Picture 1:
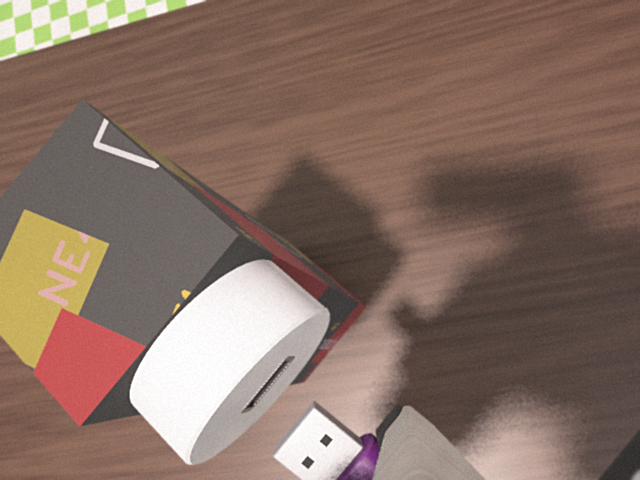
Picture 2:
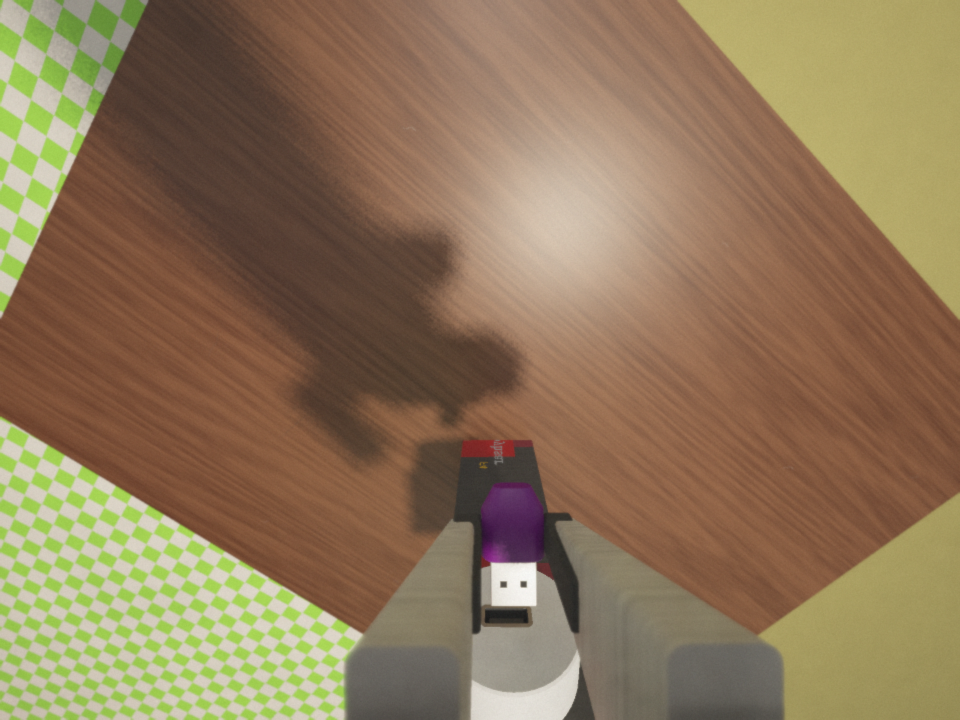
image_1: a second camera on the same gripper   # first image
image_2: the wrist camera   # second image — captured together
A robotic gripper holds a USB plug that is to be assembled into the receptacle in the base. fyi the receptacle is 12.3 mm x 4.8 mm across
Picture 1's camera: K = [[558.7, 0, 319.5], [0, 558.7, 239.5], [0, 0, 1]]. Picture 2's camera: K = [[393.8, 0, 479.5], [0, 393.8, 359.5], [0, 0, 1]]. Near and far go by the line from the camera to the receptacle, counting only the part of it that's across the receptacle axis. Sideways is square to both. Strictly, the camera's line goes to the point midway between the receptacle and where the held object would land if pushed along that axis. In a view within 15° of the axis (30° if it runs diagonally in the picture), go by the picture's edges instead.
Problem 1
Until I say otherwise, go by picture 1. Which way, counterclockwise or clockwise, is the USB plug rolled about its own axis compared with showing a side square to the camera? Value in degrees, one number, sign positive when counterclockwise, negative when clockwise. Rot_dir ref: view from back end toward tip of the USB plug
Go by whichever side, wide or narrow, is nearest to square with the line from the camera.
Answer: 17
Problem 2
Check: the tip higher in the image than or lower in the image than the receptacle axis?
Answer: Lower
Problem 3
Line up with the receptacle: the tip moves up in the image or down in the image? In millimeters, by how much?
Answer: 3 mm up
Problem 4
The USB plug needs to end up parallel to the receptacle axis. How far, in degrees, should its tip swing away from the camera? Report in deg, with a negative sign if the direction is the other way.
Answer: 18
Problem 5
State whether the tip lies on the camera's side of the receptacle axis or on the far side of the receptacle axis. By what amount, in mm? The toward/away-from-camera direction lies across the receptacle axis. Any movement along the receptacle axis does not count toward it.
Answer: 4 mm to the camera's side
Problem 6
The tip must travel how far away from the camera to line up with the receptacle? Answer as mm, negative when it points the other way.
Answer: 4
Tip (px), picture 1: [293, 427]
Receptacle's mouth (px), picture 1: [268, 384]
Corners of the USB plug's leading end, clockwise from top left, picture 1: [313, 399], [313, 407], [272, 457], [273, 447]
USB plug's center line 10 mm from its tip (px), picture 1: [334, 460]
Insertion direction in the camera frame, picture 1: [-0.74, -0.61, 0.30]
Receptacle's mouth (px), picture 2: [506, 615]
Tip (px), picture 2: [513, 601]
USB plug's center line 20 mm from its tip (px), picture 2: [512, 525]
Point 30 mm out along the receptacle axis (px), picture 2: [506, 527]
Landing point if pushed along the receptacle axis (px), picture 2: [513, 629]
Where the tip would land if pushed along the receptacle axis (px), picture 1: [256, 391]
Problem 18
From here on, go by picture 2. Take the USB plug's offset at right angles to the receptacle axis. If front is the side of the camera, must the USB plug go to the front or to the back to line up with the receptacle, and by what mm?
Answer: To the back, 4 mm.
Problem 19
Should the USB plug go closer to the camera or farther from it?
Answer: Farther
